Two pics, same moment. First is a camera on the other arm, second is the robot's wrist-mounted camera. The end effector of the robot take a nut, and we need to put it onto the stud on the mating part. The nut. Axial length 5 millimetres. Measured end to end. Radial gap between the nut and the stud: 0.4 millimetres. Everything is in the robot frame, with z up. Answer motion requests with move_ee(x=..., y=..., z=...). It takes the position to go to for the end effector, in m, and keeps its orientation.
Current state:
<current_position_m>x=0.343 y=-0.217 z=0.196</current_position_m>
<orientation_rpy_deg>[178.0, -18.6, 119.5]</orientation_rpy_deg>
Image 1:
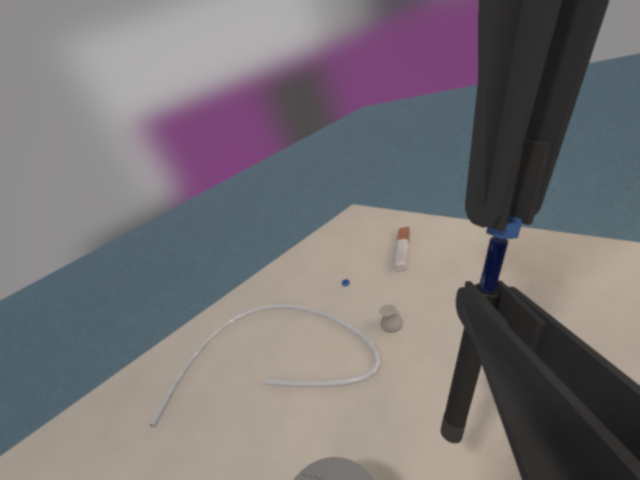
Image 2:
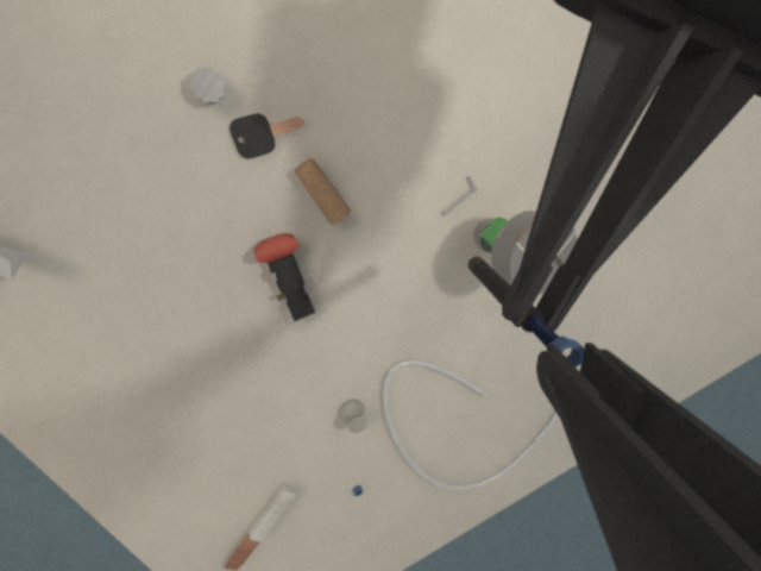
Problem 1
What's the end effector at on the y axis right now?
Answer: -0.217
